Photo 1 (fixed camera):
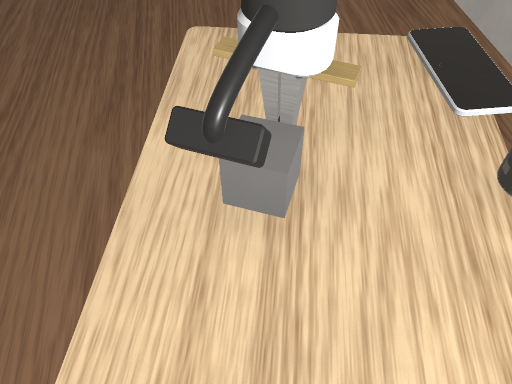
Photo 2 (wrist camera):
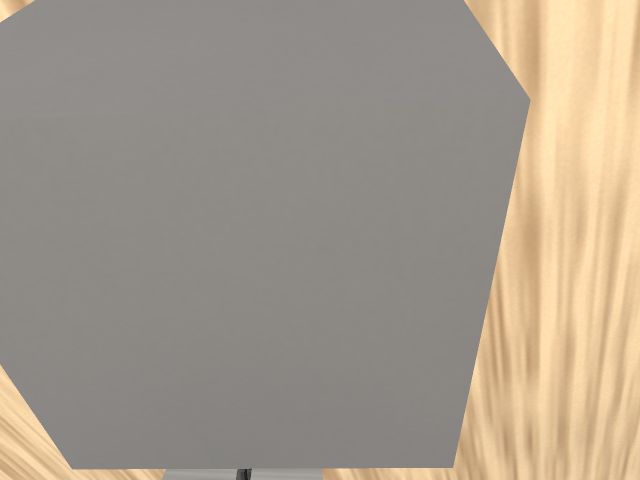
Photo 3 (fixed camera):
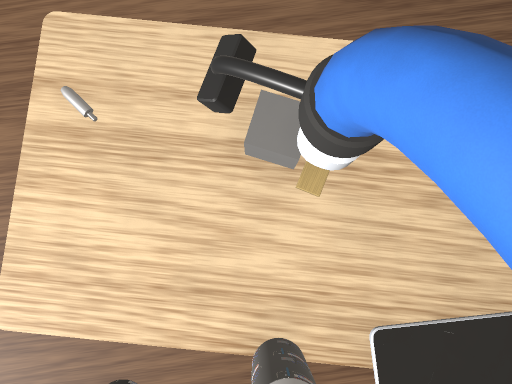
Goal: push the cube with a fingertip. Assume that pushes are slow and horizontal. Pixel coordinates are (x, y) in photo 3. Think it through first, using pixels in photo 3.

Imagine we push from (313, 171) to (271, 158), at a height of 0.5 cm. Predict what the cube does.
Center of mass: (278, 131)
Looking along the push, its line passes 2.4 cm left of the center of mass.
Pushing on the left turns it clockwise.
Answer: It slides, and turns clockwise by about 35° (seen from above).
